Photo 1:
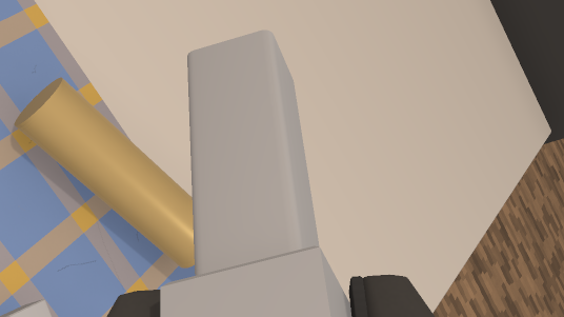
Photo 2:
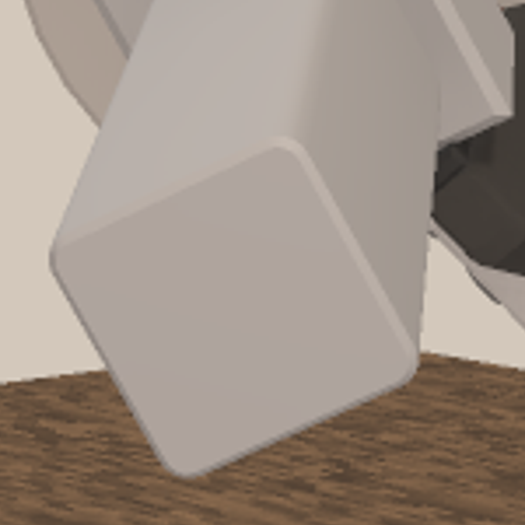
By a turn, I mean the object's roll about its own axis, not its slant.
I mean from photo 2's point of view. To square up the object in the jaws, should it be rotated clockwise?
no
